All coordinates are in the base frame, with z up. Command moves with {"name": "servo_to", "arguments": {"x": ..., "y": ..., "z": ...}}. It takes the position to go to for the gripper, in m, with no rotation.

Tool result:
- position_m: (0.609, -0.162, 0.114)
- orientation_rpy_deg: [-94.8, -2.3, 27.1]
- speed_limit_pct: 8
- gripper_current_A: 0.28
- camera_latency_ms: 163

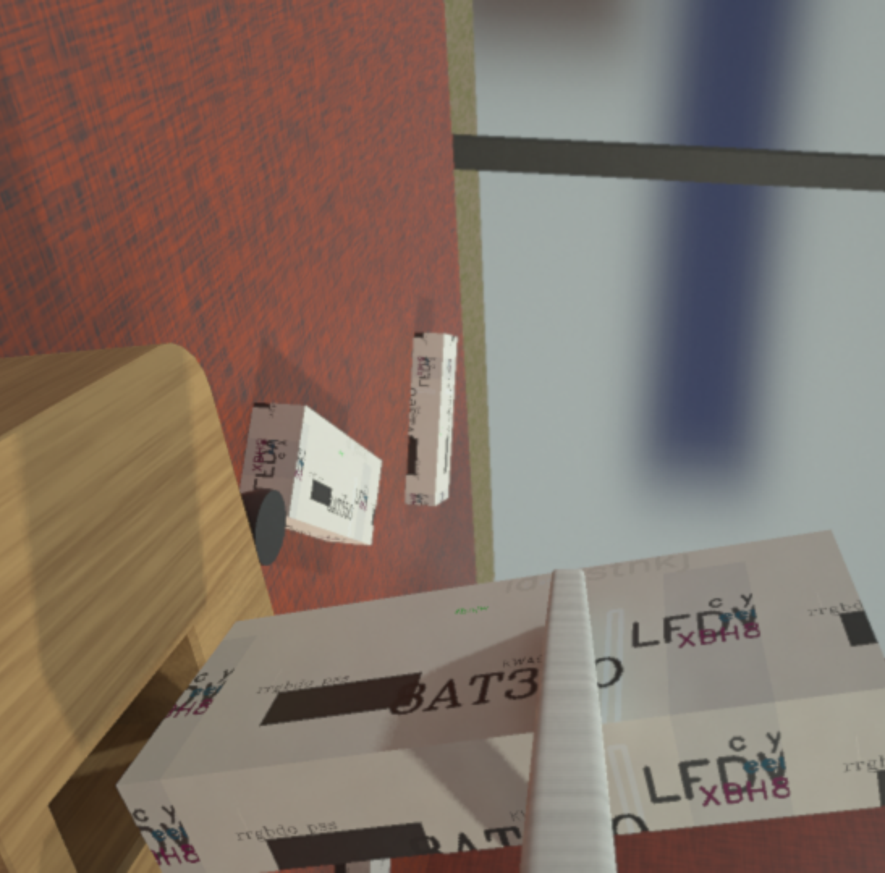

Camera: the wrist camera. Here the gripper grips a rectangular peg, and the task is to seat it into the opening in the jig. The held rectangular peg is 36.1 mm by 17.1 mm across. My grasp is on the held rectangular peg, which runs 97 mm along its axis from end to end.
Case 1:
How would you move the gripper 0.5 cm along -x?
{"name": "servo_to", "arguments": {"x": 0.604, "y": -0.162, "z": 0.114}}
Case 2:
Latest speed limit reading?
8%
